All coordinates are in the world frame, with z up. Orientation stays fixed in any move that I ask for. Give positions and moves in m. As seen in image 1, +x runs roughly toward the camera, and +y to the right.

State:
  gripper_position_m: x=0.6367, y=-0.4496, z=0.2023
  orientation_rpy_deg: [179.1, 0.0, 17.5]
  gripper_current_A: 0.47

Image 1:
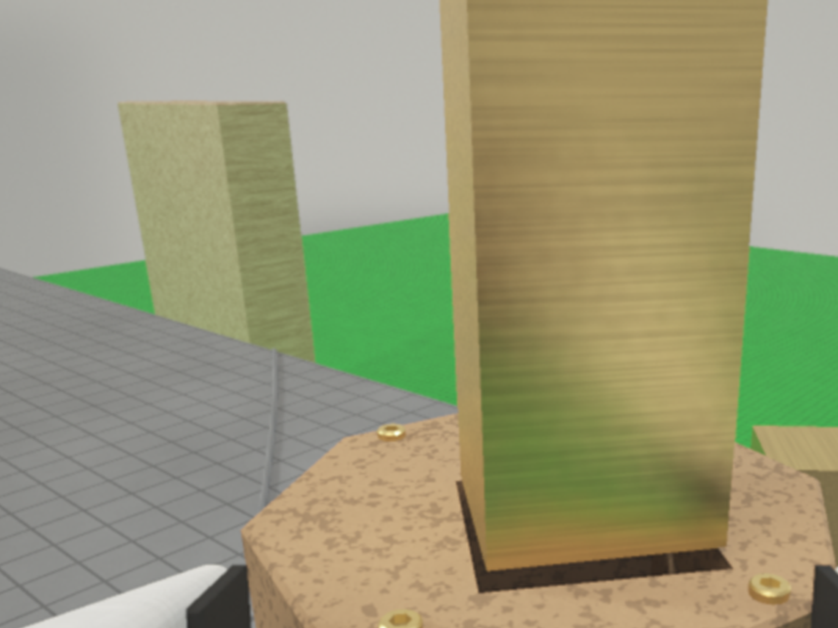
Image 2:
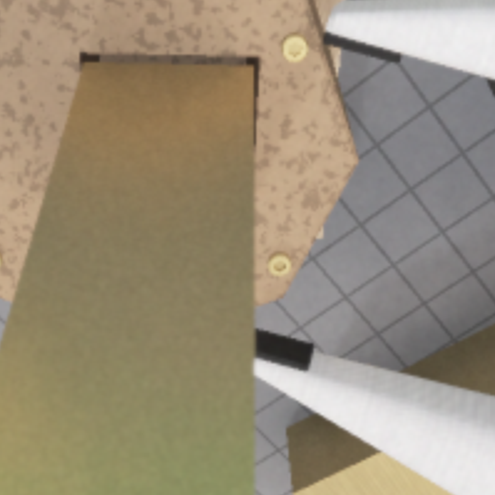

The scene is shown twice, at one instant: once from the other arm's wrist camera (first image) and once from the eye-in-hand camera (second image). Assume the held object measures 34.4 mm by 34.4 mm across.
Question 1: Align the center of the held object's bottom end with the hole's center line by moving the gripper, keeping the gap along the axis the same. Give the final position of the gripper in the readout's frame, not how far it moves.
x=0.6367, y=-0.4496, z=0.2023
